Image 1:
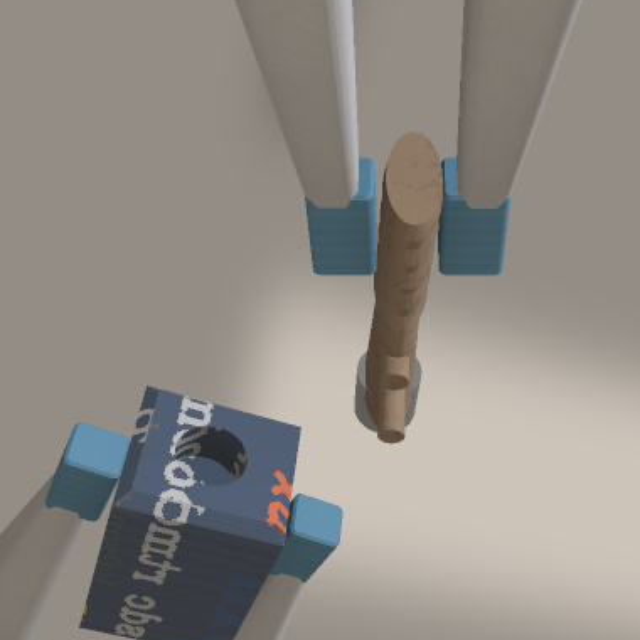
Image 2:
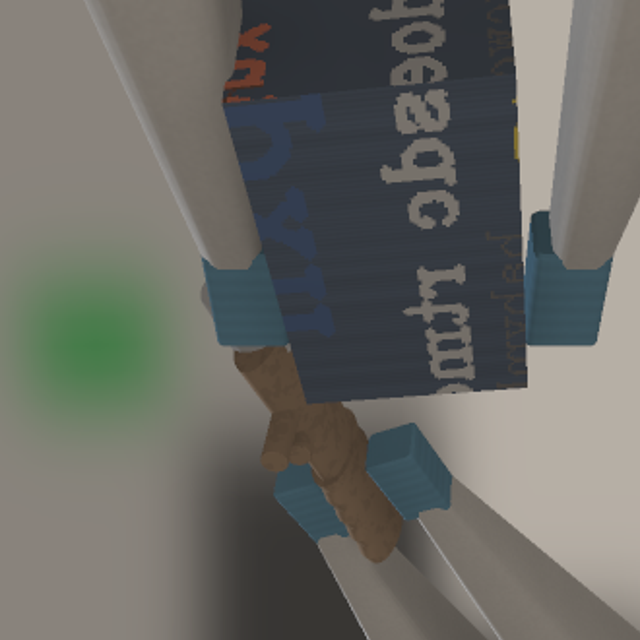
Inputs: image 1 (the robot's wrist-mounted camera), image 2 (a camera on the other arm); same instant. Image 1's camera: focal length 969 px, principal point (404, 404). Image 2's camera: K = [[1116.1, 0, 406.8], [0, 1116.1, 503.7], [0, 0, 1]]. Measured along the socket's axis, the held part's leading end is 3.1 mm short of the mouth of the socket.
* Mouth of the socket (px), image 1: (211, 455)
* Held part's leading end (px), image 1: (384, 409)
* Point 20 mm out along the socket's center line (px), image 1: (240, 380)
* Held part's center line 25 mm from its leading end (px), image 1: (395, 325)
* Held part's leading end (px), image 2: (232, 279)
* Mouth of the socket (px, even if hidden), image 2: (423, 335)
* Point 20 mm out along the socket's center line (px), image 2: (436, 430)
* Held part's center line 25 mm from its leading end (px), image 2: (306, 400)
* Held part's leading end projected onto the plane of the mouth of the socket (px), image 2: (227, 263)
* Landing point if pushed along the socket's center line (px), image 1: (378, 419)
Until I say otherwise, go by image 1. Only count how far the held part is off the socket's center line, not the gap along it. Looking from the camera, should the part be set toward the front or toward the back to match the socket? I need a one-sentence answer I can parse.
It should be set toward the front.
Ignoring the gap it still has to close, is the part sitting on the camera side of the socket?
No
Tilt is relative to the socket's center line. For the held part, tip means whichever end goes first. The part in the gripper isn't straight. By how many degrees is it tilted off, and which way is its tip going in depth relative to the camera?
11°, tip away from the camera
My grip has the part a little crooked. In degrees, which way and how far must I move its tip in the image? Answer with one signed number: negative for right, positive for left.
13°
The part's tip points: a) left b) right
b
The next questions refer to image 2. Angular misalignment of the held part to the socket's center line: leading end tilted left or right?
Left
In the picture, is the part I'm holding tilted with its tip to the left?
Yes
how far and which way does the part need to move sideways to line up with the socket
24.0 mm right
